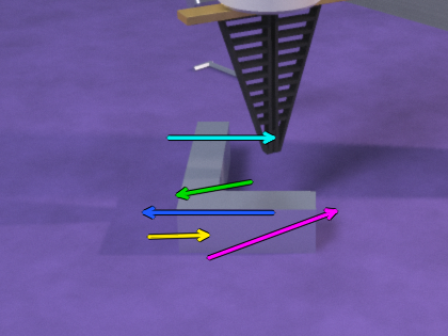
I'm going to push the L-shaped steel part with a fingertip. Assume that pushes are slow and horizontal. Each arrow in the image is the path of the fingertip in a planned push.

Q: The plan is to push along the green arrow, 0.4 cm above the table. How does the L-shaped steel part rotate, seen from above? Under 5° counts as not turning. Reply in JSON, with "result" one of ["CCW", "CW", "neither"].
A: {"result": "CCW"}
